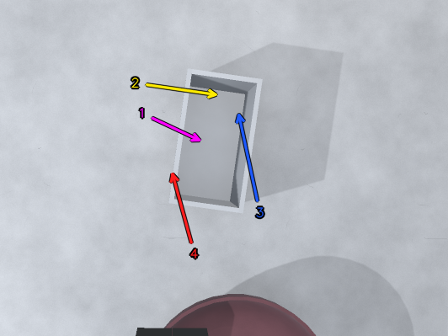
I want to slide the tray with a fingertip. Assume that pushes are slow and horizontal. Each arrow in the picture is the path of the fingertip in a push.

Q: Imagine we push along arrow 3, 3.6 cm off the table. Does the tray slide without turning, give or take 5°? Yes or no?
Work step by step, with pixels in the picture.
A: The push goes from (257, 200) to (238, 115).
In the picture, it goes mostly up.
The center of mass is at (211, 143).
The push's line passes right of the center of mass.
Pushing up, right of the center of mass, turns it counterclockwise.
Answer: No
